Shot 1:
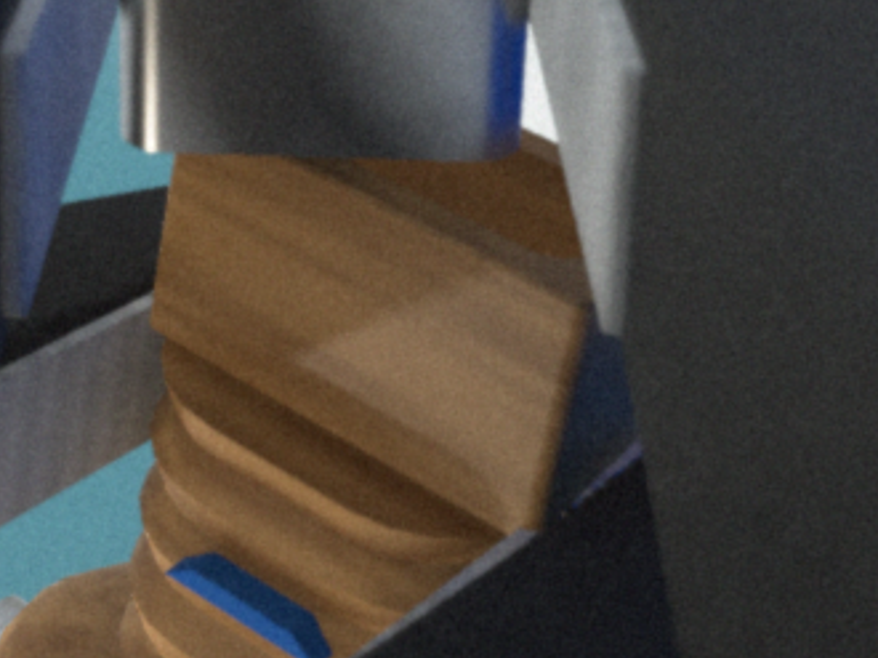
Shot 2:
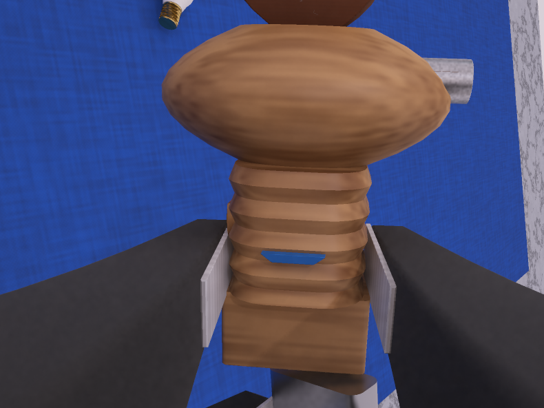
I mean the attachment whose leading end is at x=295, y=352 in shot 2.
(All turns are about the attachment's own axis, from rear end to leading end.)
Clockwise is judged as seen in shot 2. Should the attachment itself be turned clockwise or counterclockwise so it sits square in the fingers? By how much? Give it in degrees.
counterclockwise, 4.6°
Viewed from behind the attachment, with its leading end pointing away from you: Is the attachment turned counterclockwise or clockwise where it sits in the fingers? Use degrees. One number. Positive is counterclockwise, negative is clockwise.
-4.6
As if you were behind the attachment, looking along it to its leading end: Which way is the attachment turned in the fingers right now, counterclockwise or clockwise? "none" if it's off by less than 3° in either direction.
clockwise
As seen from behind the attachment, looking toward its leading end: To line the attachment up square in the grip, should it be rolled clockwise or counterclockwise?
counterclockwise
